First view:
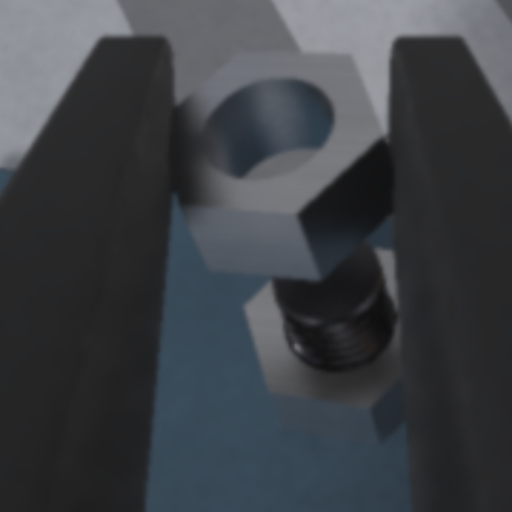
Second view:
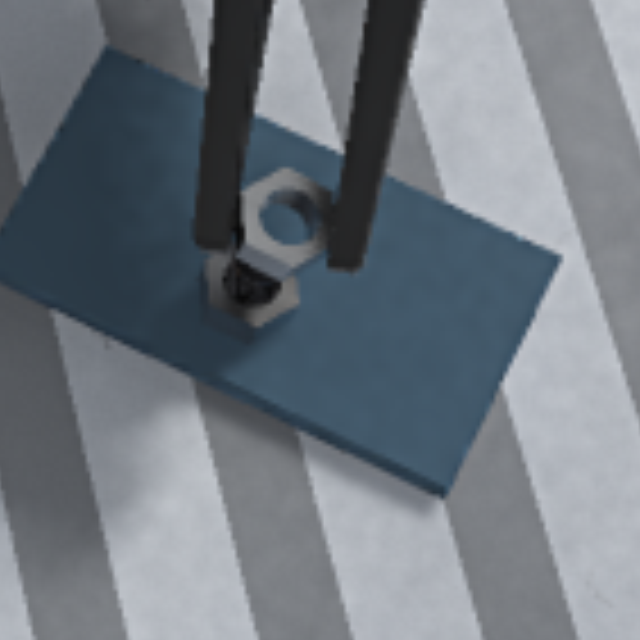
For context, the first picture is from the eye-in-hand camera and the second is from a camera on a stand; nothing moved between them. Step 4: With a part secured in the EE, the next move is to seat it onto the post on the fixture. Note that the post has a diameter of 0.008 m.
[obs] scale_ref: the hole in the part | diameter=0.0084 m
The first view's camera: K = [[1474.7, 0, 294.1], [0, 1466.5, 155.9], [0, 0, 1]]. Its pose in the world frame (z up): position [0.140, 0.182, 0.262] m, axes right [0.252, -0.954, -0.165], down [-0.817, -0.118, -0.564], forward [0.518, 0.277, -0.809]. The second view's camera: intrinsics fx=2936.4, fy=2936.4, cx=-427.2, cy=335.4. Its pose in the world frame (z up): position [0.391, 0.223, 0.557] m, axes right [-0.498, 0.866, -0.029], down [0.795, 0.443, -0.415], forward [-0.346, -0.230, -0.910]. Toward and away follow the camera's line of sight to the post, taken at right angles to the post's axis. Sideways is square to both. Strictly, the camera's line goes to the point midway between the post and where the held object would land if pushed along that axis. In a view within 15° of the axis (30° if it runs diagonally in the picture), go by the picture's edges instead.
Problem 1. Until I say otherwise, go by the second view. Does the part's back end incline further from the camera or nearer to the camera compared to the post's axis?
Nearer
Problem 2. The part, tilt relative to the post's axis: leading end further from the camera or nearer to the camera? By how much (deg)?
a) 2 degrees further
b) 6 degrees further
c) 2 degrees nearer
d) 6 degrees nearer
b
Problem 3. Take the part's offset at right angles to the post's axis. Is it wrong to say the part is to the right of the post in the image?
No
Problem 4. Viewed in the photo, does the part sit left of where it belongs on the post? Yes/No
No
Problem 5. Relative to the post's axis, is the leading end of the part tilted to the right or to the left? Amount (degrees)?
Left, 6 degrees
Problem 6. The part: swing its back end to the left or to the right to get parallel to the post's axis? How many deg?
Left, 6 degrees
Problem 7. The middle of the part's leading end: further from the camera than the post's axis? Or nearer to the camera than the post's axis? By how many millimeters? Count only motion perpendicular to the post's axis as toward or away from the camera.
0 mm
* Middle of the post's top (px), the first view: (326,274)
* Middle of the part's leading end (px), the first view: (294,197)
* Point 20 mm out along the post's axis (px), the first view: (275,103)
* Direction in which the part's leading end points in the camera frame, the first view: [0.24, 0.65, 0.72]
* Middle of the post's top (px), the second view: (260,260)
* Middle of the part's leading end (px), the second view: (277,232)
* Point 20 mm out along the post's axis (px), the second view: (287,196)
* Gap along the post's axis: 10 mm
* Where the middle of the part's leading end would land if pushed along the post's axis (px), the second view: (264,262)
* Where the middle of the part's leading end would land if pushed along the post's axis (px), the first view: (317,273)
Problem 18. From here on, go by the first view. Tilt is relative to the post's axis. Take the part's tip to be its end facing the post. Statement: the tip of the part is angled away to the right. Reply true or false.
true
